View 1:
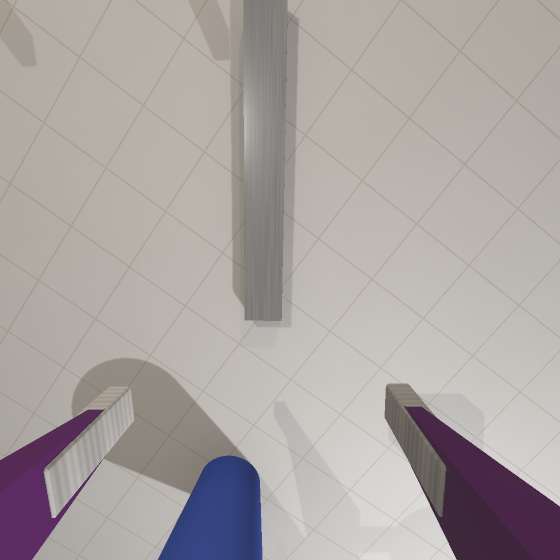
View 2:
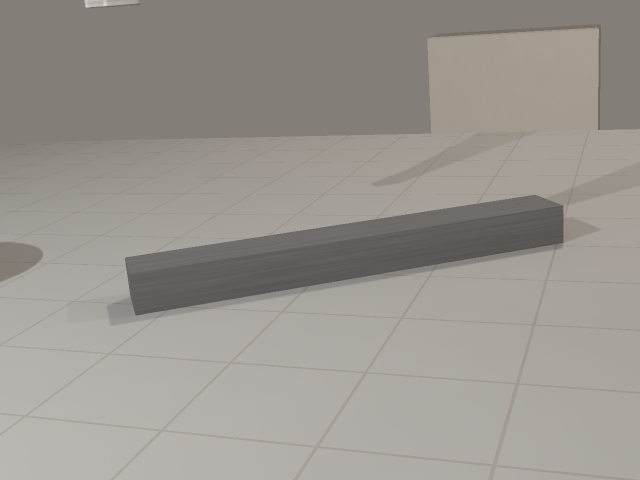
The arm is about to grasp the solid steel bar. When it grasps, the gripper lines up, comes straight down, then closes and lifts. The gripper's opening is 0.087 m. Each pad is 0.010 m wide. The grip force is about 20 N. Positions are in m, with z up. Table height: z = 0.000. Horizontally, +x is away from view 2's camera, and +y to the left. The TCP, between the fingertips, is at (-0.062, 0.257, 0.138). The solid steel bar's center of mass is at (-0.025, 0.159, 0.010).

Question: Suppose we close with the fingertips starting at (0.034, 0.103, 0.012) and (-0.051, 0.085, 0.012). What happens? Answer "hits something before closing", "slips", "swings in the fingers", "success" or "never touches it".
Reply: swings in the fingers
